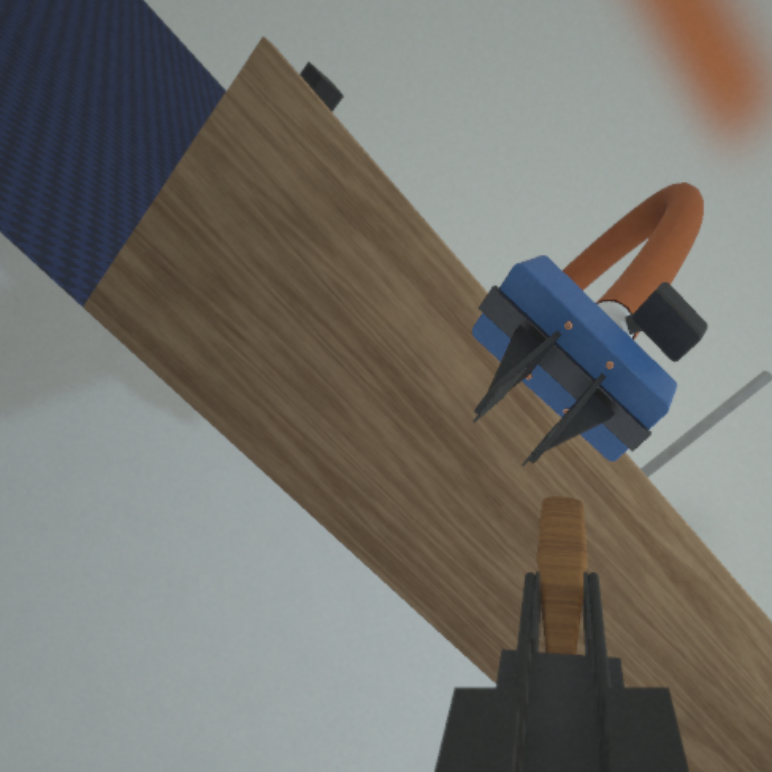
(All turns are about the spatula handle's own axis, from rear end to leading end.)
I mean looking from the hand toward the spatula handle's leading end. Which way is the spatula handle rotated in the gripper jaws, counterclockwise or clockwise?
Clockwise
